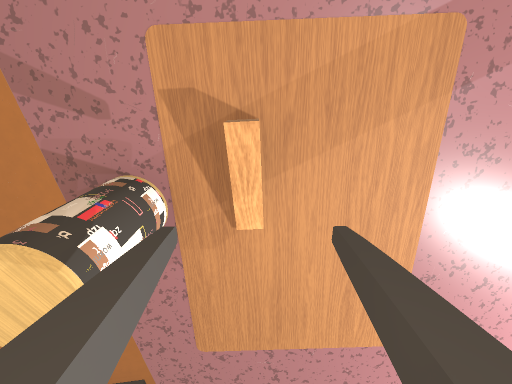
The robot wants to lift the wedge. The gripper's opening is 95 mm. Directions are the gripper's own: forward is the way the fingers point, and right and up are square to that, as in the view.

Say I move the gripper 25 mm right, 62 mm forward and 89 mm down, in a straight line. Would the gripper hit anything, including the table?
No.

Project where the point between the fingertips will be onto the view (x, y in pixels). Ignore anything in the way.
[280, 281]

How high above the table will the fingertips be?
24 mm
